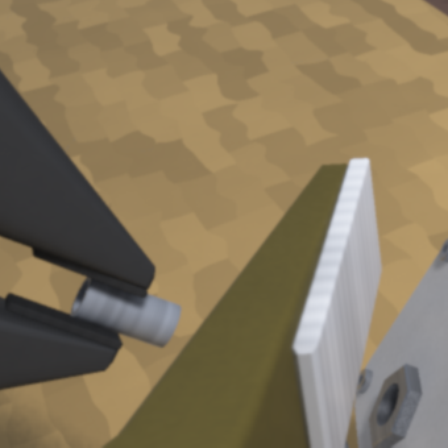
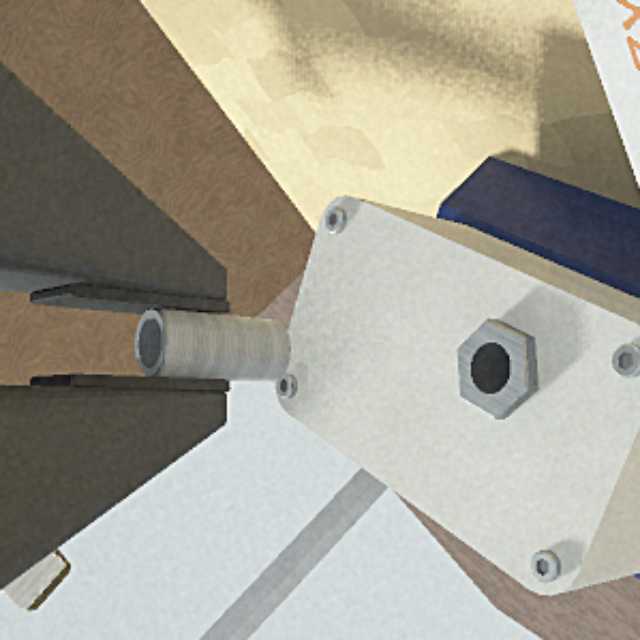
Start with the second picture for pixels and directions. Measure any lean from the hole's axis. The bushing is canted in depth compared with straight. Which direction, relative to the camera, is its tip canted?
Toward the camera
